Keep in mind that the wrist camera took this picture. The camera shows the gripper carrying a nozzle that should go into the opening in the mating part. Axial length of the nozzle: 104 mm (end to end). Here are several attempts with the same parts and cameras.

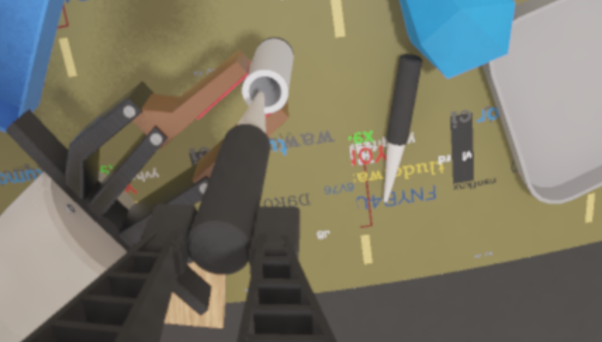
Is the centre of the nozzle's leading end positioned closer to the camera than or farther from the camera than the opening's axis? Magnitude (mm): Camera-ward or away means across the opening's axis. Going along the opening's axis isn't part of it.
farther, 1.4 mm
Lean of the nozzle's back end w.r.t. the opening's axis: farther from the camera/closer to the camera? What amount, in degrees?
0°
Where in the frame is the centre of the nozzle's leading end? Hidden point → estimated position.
(260, 94)

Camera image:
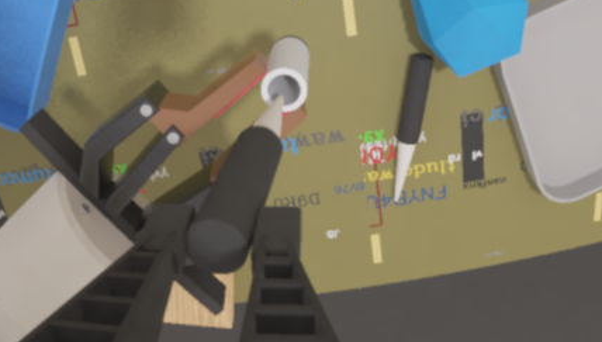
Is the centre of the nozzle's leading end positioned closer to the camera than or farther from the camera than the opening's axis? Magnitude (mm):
farther, 3.3 mm
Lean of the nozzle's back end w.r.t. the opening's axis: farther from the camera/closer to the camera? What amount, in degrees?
0°
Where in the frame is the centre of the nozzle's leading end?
(280, 98)
